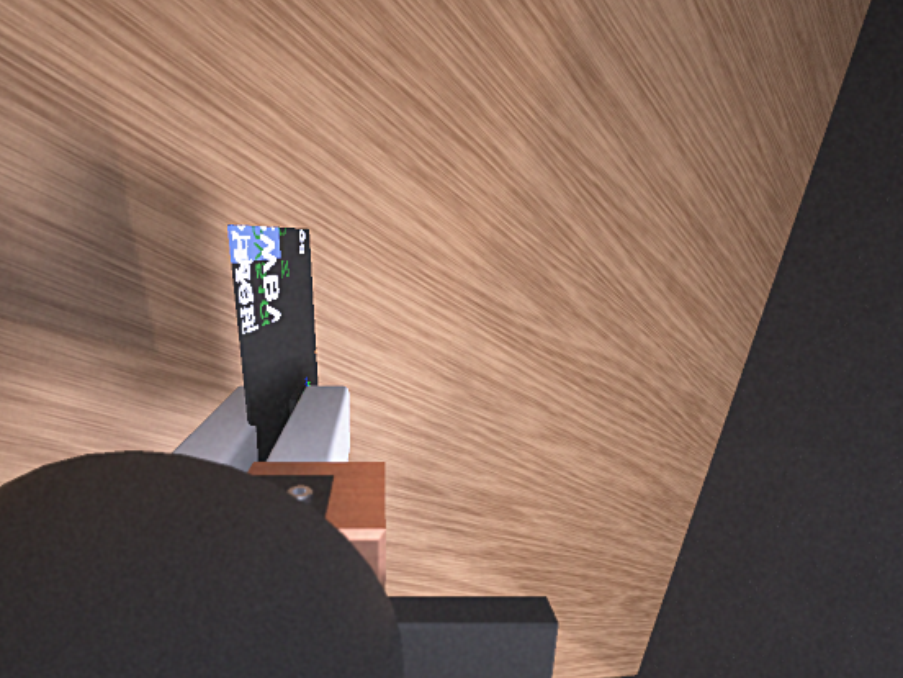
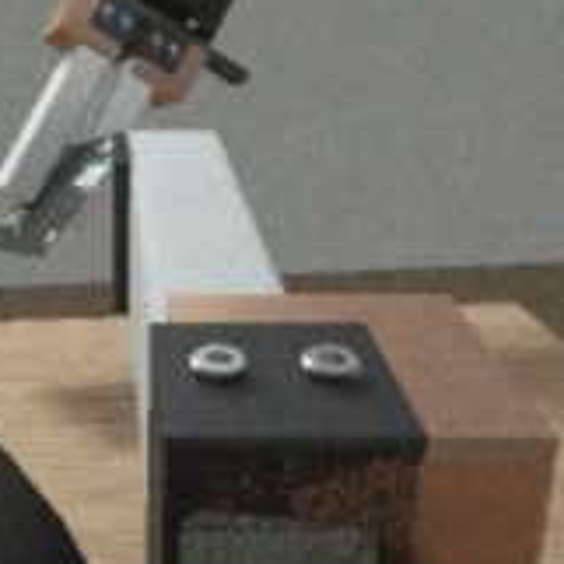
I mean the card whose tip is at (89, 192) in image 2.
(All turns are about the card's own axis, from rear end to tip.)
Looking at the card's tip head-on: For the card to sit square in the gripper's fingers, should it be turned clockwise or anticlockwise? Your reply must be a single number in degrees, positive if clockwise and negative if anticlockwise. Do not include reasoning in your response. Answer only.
-9.9
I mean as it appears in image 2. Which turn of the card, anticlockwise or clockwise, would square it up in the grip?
Anticlockwise
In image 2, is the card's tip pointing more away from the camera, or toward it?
Toward
